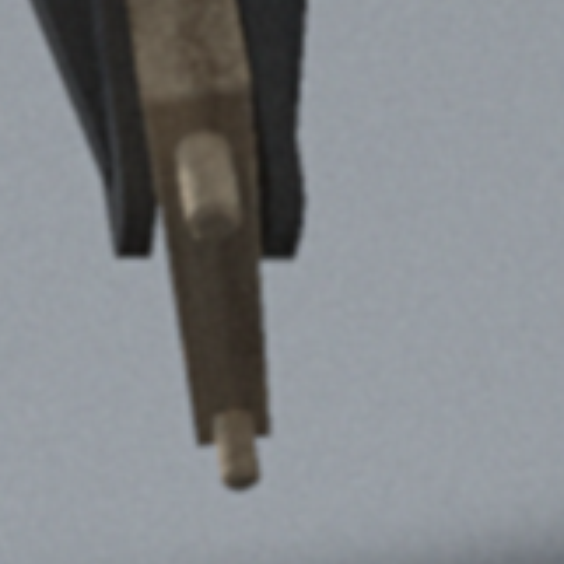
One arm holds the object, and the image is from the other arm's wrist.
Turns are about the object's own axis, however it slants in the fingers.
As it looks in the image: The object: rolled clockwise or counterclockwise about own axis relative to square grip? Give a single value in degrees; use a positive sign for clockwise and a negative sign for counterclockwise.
-14
